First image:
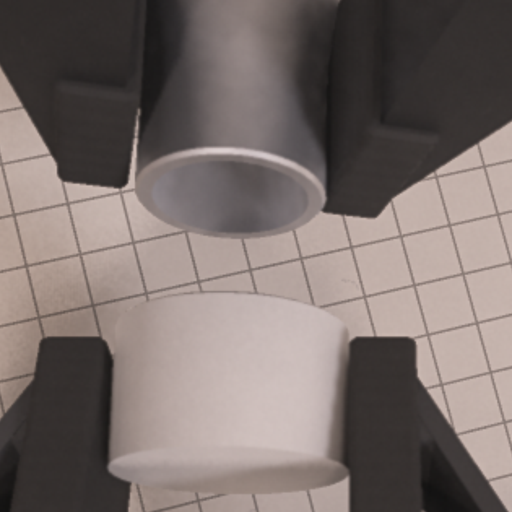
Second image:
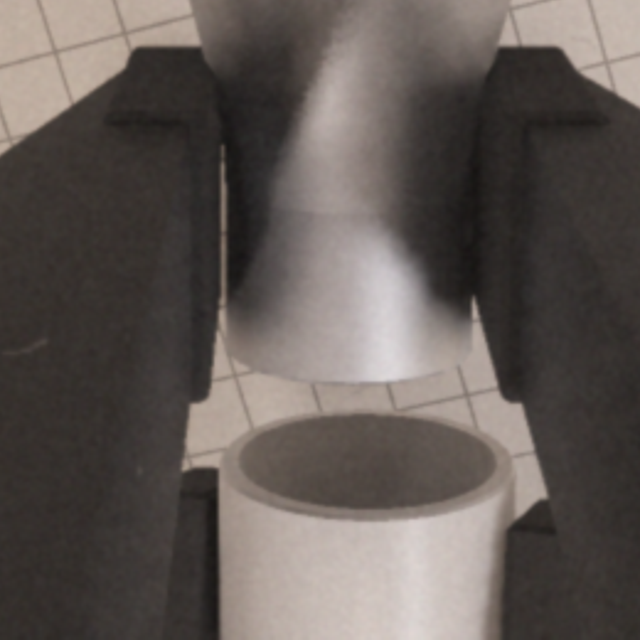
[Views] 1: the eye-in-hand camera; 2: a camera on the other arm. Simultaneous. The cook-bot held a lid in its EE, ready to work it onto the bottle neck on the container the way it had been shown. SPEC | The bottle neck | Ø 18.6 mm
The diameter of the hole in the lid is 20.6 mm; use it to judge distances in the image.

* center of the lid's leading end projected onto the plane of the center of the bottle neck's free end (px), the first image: (237, 232)
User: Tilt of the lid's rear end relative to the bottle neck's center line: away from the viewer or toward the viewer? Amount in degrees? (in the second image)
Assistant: 1 degree away
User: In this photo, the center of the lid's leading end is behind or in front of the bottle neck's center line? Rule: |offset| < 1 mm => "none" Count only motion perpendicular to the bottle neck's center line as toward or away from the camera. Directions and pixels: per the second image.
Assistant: behind
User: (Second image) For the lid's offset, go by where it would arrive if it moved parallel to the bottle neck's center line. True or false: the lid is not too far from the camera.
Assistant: False
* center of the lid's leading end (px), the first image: (234, 332)
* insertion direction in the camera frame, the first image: [0.00, -0.97, 0.25]
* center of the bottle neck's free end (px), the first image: (230, 199)
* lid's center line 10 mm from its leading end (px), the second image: (367, 580)
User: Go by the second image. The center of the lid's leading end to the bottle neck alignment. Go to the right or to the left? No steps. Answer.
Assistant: left
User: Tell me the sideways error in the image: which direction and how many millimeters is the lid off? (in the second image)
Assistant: Right, 1.5 mm
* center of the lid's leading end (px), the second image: (367, 458)
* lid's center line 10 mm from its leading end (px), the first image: (231, 426)
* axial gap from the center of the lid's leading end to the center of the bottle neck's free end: 0.0110 m
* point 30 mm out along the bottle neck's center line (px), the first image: (221, 500)
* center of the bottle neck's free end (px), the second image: (348, 348)
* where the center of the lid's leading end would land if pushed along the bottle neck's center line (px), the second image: (367, 321)
